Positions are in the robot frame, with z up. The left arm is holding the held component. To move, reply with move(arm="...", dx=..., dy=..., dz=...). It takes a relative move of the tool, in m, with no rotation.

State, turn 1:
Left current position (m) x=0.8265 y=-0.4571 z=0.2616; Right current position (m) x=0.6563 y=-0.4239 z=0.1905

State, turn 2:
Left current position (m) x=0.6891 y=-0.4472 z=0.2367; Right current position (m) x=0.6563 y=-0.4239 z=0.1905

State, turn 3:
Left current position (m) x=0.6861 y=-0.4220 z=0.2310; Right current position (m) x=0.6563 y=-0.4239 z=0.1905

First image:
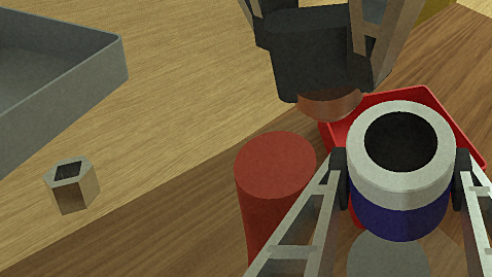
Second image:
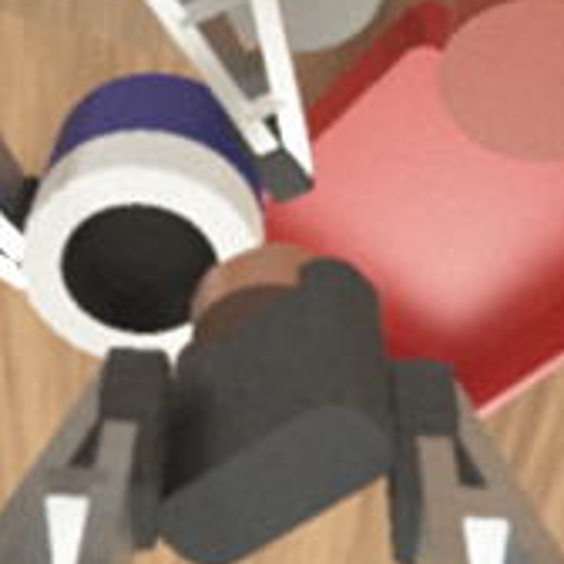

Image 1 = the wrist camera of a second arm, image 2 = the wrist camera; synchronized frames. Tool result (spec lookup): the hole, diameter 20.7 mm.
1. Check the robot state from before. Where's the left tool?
x=0.6861 y=-0.4220 z=0.2310
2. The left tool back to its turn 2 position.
move(arm="left", dx=0.0030, dy=-0.0252, dz=0.0057)
